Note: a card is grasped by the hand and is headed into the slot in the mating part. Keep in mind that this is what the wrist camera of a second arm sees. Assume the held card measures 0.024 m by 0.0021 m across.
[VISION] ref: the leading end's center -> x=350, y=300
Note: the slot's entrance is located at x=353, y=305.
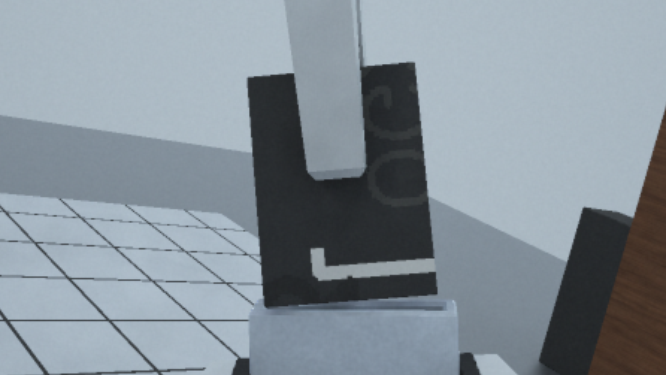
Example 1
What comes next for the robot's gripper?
Swing the card's rear end 4 deg to the right and 5 deg nearer to the camera, pivoting on its leading end. Move the card 3.6 mm further from the camera. Then slide it straight in.
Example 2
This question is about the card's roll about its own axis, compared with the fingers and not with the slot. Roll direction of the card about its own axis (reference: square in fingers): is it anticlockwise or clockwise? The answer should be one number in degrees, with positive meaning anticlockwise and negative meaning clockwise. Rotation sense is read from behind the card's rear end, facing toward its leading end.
2
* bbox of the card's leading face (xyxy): [264, 292, 437, 307]
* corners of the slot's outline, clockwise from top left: x=268, y=301, x=442, y=302, x=443, y=309, x=264, y=308
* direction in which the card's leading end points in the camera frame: [0.09, 0.99, -0.12]
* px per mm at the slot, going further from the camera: 2.0
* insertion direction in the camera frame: [0.02, 1.00, -0.03]
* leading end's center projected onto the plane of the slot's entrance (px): x=351, y=313
